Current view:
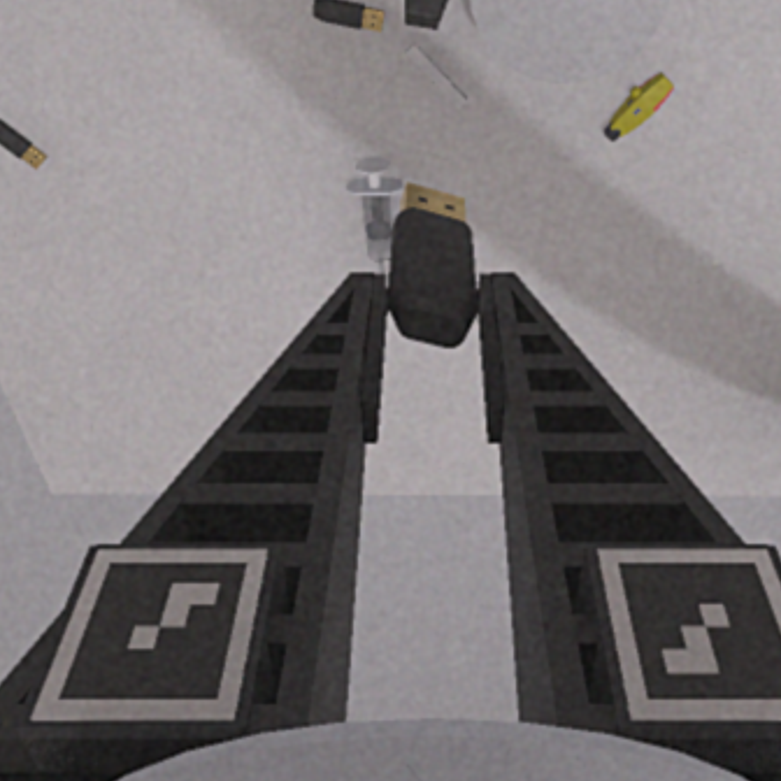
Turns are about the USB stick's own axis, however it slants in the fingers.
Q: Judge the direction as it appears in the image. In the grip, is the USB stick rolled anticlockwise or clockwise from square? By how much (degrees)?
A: Clockwise, 18°
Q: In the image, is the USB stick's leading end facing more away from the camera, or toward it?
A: Away
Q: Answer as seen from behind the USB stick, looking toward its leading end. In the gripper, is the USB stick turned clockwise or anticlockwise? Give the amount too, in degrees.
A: Clockwise, 18°
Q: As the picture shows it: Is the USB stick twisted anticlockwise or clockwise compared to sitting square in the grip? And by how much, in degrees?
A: Clockwise, 18°
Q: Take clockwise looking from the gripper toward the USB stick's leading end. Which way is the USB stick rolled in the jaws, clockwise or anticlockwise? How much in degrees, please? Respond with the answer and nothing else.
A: Clockwise, 18°
